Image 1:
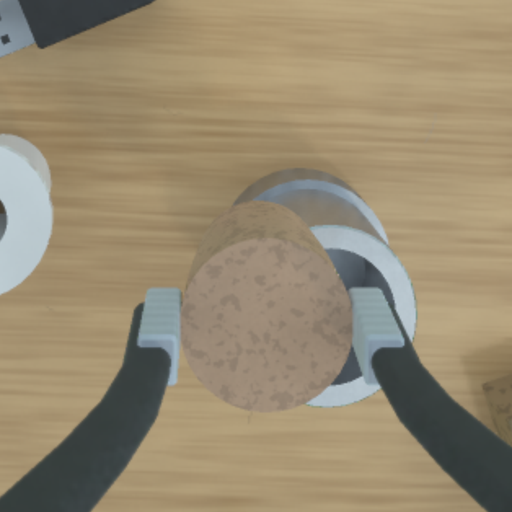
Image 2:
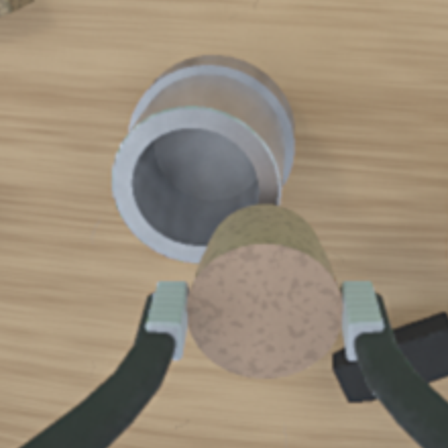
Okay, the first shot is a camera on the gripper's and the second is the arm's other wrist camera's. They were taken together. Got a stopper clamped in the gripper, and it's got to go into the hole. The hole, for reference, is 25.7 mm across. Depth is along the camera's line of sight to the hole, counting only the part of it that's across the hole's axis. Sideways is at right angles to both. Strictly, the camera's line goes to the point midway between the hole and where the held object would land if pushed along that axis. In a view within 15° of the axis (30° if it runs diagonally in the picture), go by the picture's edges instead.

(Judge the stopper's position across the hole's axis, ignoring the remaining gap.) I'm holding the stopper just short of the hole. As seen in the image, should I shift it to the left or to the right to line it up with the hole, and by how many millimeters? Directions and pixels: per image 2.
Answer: To the left, 16.6 mm
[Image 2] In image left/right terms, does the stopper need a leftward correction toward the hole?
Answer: Yes
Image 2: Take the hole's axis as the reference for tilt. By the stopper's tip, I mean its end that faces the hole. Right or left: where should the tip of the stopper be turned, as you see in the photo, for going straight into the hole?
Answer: right
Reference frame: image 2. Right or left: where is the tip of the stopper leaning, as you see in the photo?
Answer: left
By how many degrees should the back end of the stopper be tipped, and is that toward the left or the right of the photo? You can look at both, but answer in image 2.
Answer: 3°, toward the left.
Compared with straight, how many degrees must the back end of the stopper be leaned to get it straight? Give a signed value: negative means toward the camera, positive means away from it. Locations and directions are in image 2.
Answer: +3°
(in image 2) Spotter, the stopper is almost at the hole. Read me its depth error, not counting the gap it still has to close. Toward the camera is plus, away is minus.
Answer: -8.9 mm
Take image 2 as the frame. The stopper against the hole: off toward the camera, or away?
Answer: away
